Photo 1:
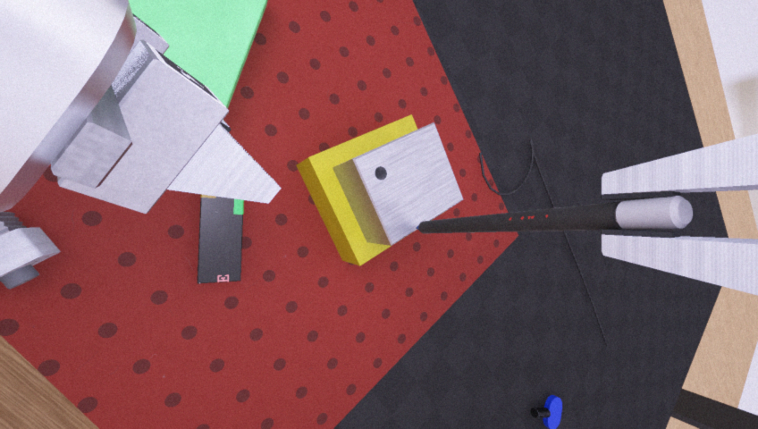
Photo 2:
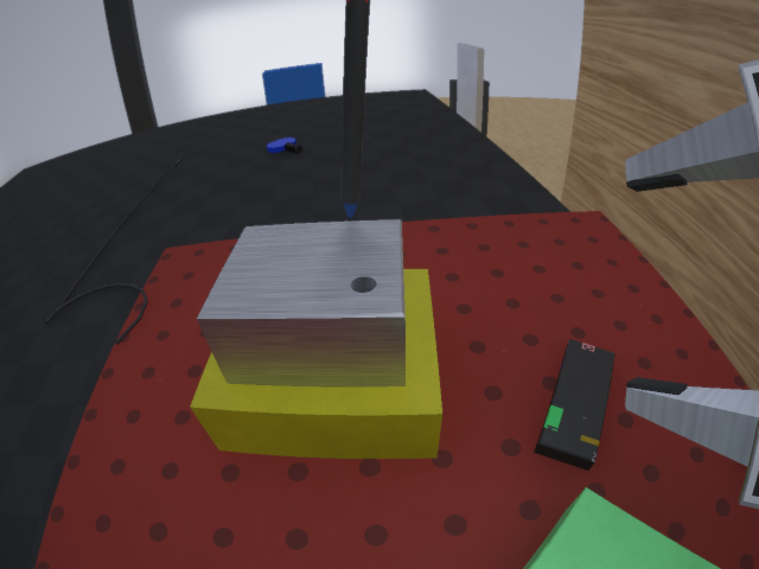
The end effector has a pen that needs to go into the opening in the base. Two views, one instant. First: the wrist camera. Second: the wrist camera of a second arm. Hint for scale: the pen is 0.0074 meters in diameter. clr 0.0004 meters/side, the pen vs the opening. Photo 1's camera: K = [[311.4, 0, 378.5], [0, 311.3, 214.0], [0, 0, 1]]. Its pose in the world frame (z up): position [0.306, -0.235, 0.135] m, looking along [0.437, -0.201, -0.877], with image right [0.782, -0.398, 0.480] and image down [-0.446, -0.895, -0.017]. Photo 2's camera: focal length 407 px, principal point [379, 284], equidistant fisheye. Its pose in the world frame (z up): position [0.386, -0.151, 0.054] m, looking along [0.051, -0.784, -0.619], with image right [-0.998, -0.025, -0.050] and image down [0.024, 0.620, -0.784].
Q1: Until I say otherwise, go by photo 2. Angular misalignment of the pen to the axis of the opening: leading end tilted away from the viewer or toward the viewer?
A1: away
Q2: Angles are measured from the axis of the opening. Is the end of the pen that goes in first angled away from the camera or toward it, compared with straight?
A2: away
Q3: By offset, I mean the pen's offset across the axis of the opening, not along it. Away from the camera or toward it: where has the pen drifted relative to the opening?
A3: Away from it
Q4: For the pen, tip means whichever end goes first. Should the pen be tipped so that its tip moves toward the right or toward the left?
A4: Its tip should move toward the right.
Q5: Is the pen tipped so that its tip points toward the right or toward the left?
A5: Its tip points toward the left.
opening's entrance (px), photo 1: [380, 173]
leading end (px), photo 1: [416, 227]
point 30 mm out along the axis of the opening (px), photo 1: [409, 165]
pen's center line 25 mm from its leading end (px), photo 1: [436, 226]
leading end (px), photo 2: [350, 221]
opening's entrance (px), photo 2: [363, 284]
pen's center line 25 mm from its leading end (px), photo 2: [351, 165]
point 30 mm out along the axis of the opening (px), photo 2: [355, 198]
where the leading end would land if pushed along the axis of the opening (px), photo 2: [350, 221]
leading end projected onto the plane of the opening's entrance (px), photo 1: [415, 227]
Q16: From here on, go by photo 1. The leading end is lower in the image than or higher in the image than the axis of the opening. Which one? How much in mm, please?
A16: 35.0 mm lower
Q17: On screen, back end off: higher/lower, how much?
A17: Higher, 4°
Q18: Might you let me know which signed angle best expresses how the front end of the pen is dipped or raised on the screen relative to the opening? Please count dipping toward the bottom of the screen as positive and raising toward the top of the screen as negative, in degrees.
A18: +4°
